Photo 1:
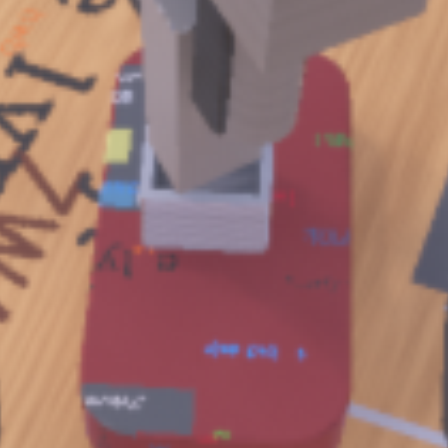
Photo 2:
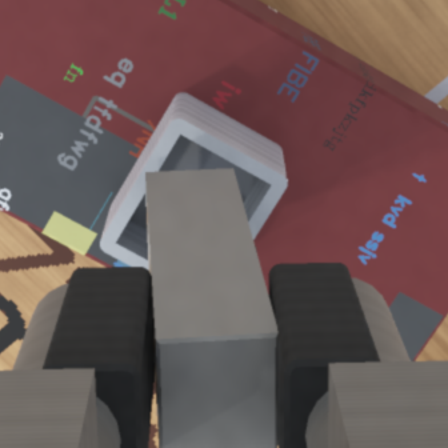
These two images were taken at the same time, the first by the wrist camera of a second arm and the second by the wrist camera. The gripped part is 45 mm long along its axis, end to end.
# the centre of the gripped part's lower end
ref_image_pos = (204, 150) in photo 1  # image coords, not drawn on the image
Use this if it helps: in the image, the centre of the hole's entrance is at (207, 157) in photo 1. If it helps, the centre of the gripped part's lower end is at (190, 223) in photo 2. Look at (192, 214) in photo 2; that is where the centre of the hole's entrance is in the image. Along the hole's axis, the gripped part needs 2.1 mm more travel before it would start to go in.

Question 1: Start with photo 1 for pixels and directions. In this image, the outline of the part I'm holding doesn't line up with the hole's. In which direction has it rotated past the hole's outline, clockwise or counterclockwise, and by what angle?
Counterclockwise, 31°.
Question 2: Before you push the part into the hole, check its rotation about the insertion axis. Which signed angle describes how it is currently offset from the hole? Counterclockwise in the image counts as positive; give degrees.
+31°
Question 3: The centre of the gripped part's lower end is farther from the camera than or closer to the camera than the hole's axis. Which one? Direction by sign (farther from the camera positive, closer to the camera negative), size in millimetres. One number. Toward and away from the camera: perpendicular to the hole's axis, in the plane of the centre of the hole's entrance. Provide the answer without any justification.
0
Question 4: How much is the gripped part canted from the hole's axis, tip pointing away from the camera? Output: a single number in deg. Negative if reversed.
6
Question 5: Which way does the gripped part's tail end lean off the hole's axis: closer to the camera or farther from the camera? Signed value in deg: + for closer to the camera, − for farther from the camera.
6
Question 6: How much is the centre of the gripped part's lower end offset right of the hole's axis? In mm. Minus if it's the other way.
-1
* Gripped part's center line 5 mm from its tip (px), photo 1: (204, 134)
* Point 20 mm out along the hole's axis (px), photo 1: (209, 81)
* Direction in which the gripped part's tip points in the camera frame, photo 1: [-0.03, 0.52, 0.85]
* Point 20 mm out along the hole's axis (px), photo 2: (188, 272)
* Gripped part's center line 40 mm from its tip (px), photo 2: (214, 379)
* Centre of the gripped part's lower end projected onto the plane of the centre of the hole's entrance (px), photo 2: (190, 217)
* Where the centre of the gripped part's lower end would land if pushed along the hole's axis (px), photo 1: (204, 157)
